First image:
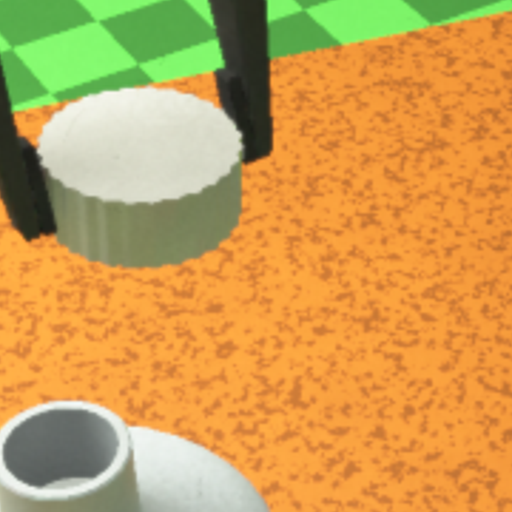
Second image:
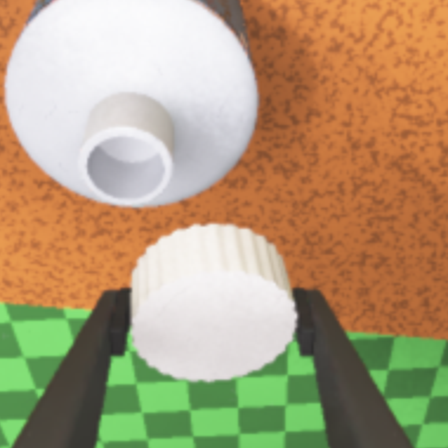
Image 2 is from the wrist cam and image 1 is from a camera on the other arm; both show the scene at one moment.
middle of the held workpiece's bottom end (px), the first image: (142, 208)
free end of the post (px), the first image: (60, 447)
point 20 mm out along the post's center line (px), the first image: (46, 362)
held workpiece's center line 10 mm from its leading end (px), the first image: (140, 156)
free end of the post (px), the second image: (125, 169)
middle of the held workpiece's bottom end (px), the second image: (209, 282)
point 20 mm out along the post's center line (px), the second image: (119, 217)
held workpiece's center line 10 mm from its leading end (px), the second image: (213, 319)
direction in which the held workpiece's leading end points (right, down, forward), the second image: [-0.09, -0.63, 0.77]
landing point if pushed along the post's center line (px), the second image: (204, 163)
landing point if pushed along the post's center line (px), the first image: (165, 403)
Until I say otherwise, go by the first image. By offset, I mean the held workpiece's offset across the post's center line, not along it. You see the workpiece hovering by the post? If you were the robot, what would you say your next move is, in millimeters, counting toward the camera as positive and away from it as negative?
+7 mm
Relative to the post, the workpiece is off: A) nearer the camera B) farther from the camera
B
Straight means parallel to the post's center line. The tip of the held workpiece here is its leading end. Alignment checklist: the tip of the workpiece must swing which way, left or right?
right
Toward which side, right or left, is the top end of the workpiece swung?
right
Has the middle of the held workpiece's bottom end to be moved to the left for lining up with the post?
yes
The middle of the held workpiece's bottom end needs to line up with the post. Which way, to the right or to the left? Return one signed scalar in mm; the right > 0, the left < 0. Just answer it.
-19
